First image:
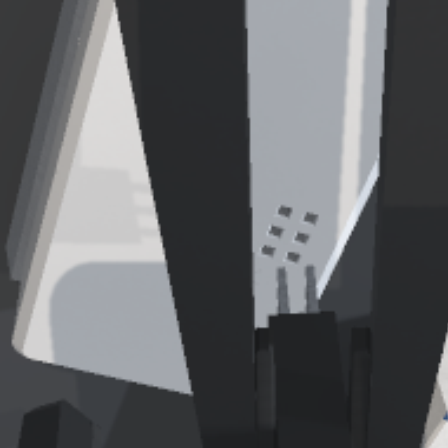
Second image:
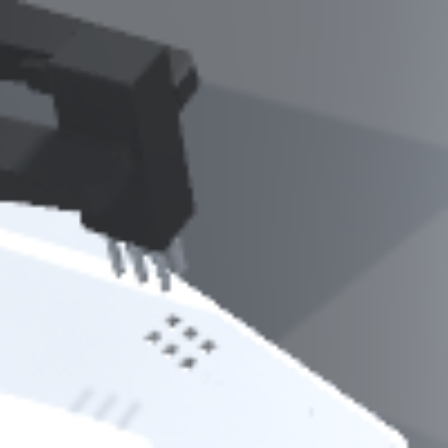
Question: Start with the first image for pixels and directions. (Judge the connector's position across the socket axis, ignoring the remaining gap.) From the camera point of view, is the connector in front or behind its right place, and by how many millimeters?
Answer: In front, 2.0 mm

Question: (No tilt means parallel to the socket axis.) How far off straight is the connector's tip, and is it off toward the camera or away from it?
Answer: 3°, toward the camera

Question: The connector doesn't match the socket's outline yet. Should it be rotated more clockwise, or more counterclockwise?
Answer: It should be rotated more clockwise.

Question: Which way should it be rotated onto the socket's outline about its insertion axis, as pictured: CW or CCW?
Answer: CW

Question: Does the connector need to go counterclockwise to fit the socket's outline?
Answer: No

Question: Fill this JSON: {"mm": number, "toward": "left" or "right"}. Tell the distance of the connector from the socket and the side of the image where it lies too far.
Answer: {"mm": 0.9, "toward": "right"}

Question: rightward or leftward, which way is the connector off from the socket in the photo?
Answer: rightward

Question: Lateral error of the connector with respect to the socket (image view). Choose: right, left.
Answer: Right

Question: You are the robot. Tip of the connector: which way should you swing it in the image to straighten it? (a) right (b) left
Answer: a

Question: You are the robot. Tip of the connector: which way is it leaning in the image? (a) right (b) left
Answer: b

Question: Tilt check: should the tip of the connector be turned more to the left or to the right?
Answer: right
